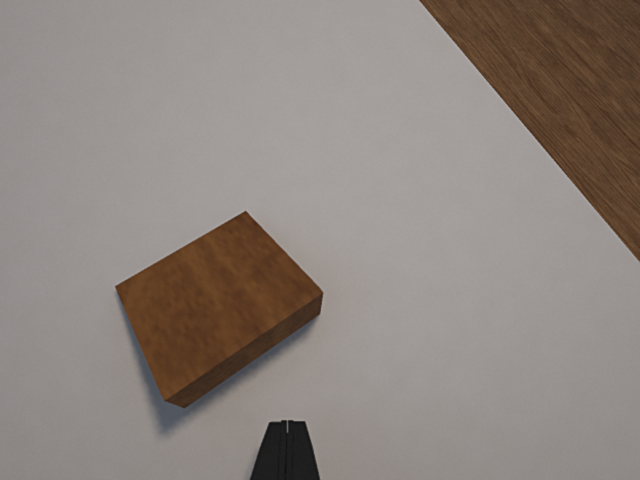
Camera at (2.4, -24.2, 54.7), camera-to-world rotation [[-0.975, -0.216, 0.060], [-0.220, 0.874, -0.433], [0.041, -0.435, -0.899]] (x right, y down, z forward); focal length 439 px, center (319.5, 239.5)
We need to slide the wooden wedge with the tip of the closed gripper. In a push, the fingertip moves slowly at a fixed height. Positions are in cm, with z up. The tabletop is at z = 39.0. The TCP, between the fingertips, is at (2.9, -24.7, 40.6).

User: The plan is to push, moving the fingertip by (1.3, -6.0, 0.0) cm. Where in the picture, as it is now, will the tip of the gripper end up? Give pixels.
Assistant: (294, 241)

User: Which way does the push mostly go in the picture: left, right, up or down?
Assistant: up

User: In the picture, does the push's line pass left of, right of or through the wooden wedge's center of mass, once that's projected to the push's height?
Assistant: Right of it

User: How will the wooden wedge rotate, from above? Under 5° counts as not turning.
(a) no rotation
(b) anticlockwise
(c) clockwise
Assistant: b
